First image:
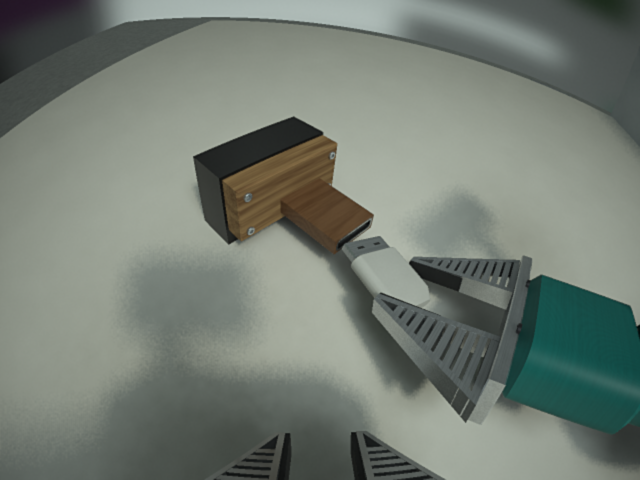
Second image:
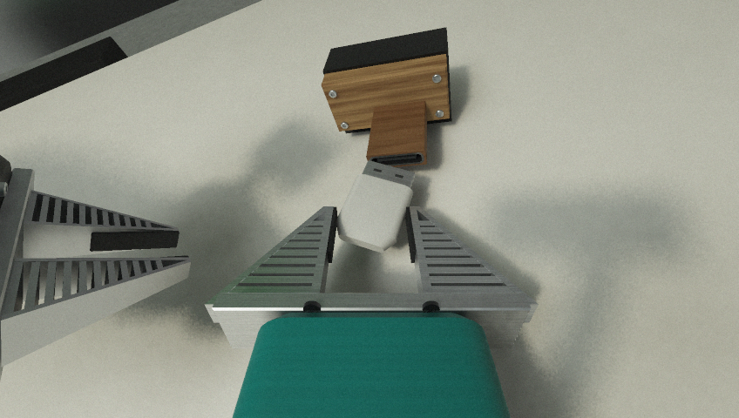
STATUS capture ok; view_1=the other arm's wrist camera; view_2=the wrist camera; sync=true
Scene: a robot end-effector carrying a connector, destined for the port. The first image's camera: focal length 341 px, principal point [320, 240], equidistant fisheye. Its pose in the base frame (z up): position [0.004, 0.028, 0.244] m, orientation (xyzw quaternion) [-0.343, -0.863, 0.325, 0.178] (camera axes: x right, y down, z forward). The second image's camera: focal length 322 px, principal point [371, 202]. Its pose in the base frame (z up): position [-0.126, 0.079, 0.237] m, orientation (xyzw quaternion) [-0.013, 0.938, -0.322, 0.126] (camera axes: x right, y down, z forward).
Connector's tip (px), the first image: [361, 242]
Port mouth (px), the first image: [354, 233]
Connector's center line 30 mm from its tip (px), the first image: [398, 287]
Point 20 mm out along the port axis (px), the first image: [385, 256]
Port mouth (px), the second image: [396, 160]
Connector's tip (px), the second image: [391, 168]
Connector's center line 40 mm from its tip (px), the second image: [362, 238]
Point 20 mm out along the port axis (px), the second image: [393, 190]
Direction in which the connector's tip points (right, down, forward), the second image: [0.33, -0.81, 0.49]
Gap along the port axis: 6 mm
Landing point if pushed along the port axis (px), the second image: [392, 159]
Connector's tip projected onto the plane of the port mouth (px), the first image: [352, 235]
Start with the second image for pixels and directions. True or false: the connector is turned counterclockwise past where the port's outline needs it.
False
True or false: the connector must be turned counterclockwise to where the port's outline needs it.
True
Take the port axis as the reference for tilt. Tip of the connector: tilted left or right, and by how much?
Right by 13°
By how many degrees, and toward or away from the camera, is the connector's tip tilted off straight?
6 degrees, toward the camera.
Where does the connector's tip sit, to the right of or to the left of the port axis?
Left
